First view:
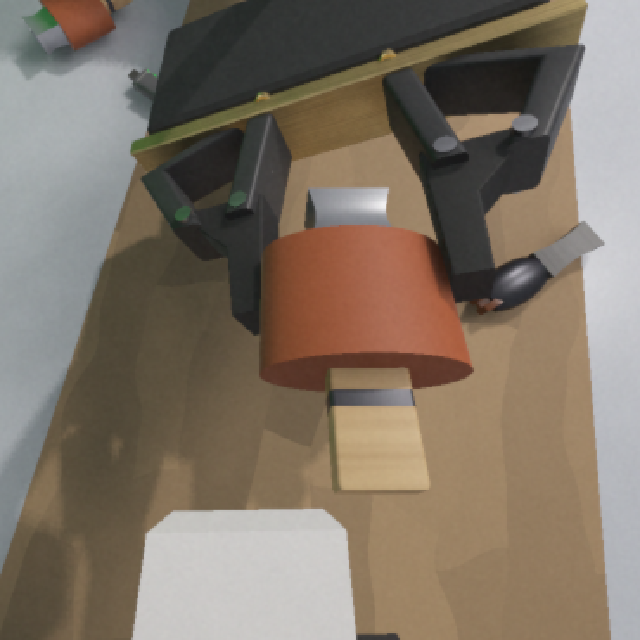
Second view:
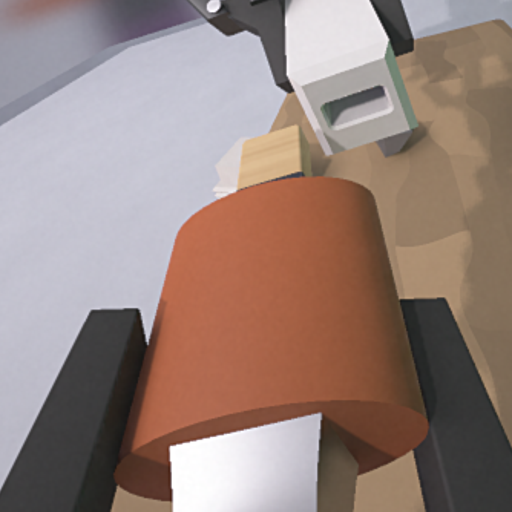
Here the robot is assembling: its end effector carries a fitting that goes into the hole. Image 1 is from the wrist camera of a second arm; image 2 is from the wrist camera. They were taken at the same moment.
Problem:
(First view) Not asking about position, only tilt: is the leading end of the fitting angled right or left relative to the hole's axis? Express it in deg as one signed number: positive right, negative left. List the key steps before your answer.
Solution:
Leading end at (380, 491)
50 mm back along its center line: (348, 240)
If it were straight, that would be at (345, 239)
The difference has a component of 3.0 px right
At about 4.46 px/mm, that's 3.0 / 4.46 = 0.7 mm
Its back end leans asin(0.7 / 50) = 1° that way, so its leading end points left
=> -1
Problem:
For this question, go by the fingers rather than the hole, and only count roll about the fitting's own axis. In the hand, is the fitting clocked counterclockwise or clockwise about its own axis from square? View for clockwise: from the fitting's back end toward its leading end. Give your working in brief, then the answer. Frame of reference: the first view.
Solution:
Across its leading end, its midline runs from (336, 492) to (423, 491)
Square in the fingers, that would run from (337, 493) to (425, 489)
So it's rolled about 20° counterclockwise
=> Counterclockwise
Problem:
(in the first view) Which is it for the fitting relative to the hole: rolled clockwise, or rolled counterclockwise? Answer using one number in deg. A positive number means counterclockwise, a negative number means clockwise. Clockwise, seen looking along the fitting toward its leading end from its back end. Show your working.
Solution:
Across its leading end, its midline runs from (336, 492) to (423, 491)
Matched to the hole, that would run from (336, 491) to (423, 491)
So it's rolled about 1° clockwise
=> -1
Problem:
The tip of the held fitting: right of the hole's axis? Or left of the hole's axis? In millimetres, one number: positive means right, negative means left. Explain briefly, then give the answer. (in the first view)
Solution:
Leading end at (380, 491), hole at (251, 515)
Gap along the axis ≈ 2.8 mm
Pushed straight in, it lands at (383, 512)
Its miss has a component of 131.8 px right
Scale that way ≈ 6.48 px/mm
Offset = 131.8 / 6.48 = 20.3 mm
=> 20.3
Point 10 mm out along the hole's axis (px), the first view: (252, 445)
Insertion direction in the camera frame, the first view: [0.02, 0.82, -0.57]
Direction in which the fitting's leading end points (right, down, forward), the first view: [0.00, 0.82, -0.57]
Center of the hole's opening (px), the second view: (357, 108)
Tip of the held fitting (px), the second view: (276, 142)
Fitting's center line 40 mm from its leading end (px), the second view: (269, 388)
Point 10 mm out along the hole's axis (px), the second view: (366, 142)
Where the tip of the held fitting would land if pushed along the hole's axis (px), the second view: (276, 133)
